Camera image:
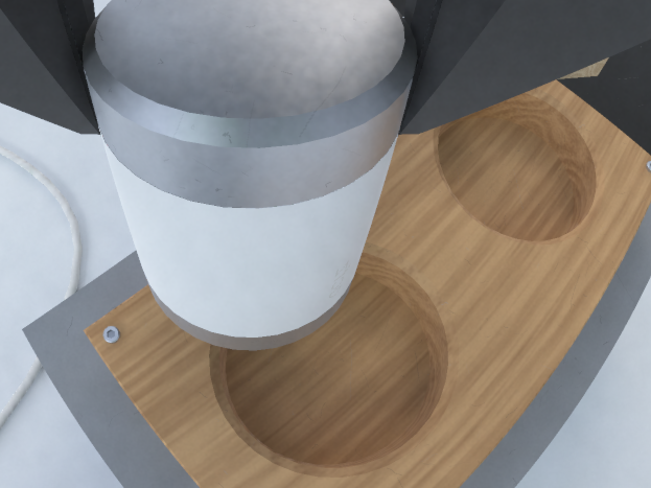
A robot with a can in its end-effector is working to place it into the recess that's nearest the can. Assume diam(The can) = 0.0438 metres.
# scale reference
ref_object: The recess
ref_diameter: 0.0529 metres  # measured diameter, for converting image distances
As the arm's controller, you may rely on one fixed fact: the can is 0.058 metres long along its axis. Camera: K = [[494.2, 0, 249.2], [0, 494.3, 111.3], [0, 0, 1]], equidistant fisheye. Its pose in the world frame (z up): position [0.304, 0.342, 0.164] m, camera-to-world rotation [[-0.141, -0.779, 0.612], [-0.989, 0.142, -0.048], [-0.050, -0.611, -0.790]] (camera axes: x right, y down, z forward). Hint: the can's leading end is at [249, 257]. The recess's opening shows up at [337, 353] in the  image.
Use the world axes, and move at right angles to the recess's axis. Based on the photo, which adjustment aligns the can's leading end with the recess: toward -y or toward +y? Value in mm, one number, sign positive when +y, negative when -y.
-15.9
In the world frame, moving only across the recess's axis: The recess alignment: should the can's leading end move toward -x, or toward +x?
-x
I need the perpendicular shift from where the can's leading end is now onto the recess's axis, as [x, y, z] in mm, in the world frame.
[-21.5, -15.9, 0.0]
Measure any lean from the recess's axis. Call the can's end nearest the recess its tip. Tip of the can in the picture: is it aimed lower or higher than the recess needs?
lower
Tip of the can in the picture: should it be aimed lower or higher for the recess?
higher
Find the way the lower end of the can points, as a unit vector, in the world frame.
[-0.17, 0.07, -0.98]
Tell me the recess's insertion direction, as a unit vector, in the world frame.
[0.00, 0.00, -1.00]
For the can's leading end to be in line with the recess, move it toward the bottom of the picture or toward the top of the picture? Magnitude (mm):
19.0 mm down
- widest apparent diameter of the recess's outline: 232 px
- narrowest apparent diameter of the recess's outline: 221 px
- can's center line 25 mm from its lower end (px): [249, 181]
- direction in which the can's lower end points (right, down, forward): [0.00, 0.75, 0.67]
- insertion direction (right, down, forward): [0.05, 0.61, 0.79]
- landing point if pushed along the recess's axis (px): [252, 277]
